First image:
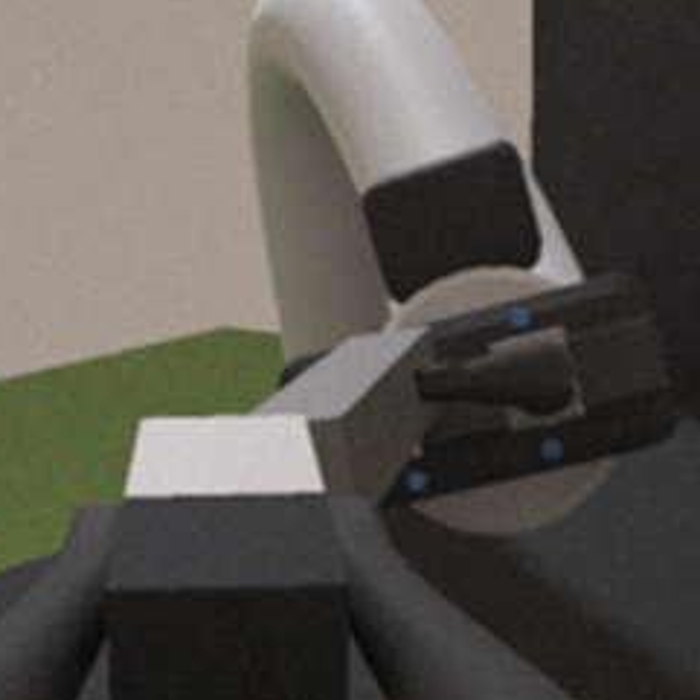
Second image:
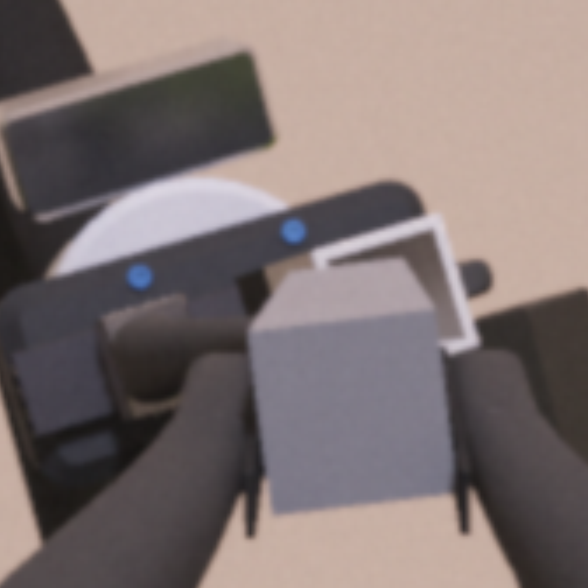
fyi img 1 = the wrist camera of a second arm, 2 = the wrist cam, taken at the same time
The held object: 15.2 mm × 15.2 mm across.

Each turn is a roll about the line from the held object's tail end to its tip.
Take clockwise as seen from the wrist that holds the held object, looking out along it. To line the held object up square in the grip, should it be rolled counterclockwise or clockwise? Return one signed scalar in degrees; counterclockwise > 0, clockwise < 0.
-6
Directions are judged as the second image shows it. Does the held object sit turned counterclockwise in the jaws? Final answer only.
Yes
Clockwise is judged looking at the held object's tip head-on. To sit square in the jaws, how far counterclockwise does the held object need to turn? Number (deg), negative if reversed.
6
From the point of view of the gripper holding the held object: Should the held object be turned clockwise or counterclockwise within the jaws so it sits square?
Clockwise
